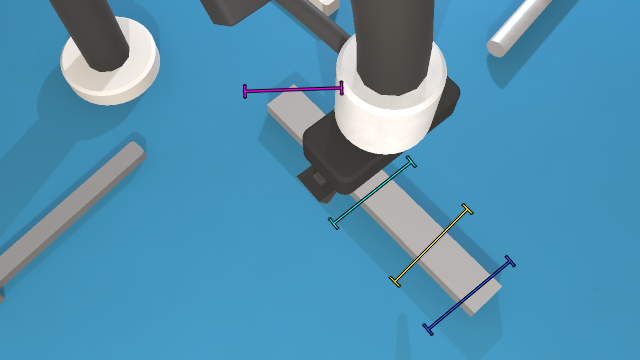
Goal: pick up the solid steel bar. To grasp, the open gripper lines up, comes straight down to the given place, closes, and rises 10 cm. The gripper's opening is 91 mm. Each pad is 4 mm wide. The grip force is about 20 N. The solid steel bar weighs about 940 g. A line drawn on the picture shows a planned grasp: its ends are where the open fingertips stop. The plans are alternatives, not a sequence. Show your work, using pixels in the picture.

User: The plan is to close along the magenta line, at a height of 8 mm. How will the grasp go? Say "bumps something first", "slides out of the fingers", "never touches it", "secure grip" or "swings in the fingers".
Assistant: Open fingertips: [244, 91] and [341, 87]
Way in: clear.
The fingers overlap it by 6 mm from their tips.
They meet a corner or a slope.
That's too steep for friction to hold.
Answer: slides out of the fingers

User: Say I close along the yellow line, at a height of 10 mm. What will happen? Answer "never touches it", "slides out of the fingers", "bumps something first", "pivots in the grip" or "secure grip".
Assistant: Open fingertips: [394, 281] and [467, 209]
Way in: clear.
The fingers overlap it by 4 mm from their tips.
Width at the pads: 32 mm
Once gripped, the pads press on it head-on.
Weight: about 940 g
Center of mass: [376, 192], 65 mm horizontally from the middle of where it's gripped
That's more twist than the pads can resist.
Answer: pivots in the grip

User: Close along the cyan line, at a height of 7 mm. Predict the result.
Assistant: Open fingertips: [333, 223] and [411, 161]
Way in: clear.
The fingers overlap it by 7 mm from their tips.
Width at the pads: 32 mm
Once gripped, the pads press on it head-on.
Weight: about 940 g
Center of mass: [376, 192], 3 mm horizontally from the middle of where it's gripped
The pads can hold that.
Answer: It's held firmly, and lifts cleanly.
